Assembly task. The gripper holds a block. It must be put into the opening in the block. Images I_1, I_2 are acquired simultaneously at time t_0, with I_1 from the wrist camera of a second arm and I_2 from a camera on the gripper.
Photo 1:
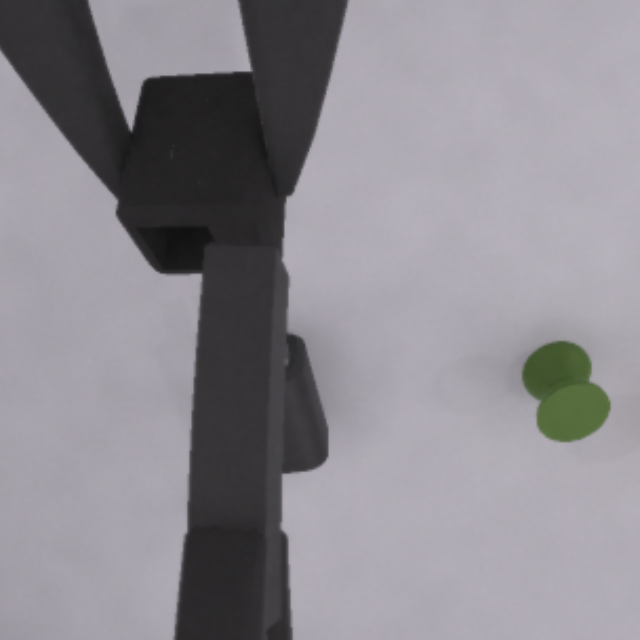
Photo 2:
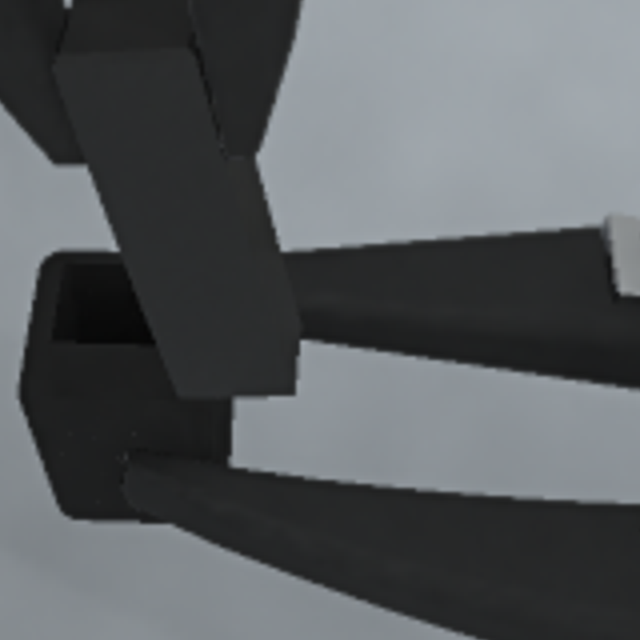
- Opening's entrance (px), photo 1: (183, 248)
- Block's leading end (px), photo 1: (249, 257)
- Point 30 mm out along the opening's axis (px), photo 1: (168, 398)
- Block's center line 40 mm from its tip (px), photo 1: (237, 510)
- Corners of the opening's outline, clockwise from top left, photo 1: (135, 227), (207, 225), (229, 268), (163, 269)
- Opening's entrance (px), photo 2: (118, 303)
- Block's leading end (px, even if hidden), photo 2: (242, 365)
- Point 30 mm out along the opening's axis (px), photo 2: (88, 160)
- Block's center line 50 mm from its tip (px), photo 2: (148, 77)
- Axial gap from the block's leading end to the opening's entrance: 11.9 mm
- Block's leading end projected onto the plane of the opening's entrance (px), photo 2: (249, 415)
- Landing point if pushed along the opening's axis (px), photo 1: (254, 193)

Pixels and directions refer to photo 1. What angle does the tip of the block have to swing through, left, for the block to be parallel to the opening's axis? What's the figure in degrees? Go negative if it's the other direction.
-1

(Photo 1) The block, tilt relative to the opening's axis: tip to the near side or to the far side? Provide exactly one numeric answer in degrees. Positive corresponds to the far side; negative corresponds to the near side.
-8

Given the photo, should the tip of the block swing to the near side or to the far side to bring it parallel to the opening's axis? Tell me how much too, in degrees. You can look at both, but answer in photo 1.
Far side, 8°

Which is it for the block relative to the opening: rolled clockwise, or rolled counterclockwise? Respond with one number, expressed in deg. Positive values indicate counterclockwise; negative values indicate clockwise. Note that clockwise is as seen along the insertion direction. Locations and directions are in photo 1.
-2

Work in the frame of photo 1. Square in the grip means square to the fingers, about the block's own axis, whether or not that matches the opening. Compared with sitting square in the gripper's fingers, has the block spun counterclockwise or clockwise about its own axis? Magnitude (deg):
0°

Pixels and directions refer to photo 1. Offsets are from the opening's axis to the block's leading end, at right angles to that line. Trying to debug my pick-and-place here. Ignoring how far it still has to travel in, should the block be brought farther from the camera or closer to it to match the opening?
Farther
